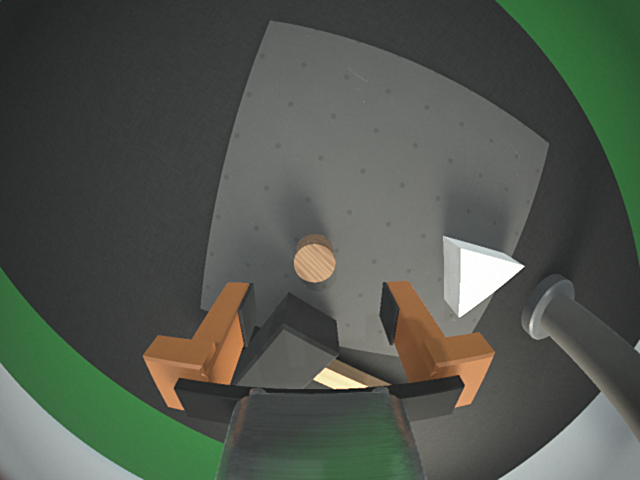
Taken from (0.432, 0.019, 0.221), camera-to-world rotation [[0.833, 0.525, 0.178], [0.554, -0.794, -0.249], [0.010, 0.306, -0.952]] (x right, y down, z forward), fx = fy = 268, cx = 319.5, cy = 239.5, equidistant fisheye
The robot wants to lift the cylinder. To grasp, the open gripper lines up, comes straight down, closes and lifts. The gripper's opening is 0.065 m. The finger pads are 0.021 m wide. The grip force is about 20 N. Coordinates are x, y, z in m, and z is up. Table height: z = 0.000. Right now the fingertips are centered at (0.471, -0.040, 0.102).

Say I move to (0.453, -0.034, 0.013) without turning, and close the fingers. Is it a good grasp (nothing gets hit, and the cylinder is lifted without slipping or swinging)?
No.
